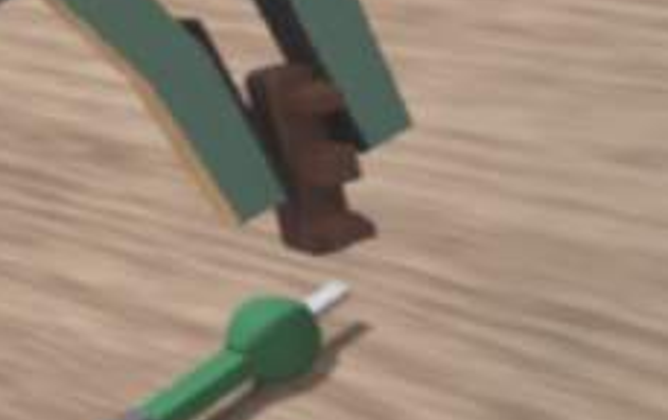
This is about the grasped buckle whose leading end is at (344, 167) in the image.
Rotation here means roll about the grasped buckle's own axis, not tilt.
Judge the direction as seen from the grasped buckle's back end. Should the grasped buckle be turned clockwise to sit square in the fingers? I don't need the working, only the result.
Yes
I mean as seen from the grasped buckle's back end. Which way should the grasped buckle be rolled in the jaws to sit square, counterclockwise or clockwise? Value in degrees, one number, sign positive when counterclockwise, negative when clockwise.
-15
